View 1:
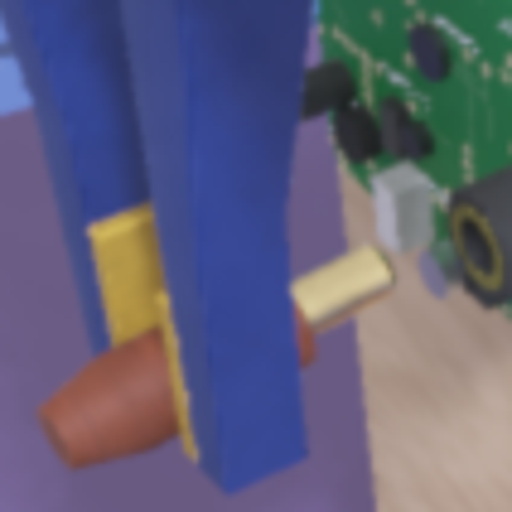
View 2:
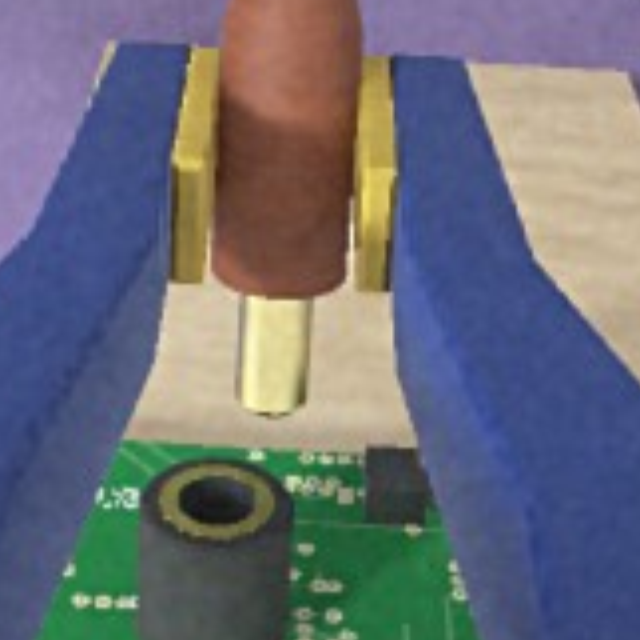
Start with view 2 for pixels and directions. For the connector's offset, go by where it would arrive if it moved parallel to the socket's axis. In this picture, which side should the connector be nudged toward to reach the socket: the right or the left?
It should be nudged toward the left.
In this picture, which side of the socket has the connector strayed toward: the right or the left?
It has strayed toward the right.
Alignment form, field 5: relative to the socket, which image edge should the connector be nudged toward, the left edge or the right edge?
Left edge
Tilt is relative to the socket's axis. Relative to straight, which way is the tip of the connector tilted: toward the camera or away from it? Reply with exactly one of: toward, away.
toward
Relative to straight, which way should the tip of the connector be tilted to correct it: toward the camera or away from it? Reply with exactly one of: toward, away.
away
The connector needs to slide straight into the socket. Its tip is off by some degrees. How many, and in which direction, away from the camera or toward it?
5 degrees, toward the camera.
